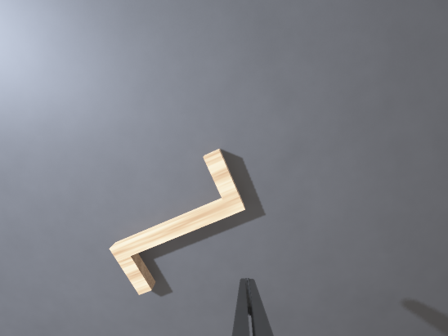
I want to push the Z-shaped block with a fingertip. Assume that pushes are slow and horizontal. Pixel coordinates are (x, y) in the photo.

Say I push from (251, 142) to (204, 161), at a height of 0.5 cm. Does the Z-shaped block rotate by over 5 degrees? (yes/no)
yes
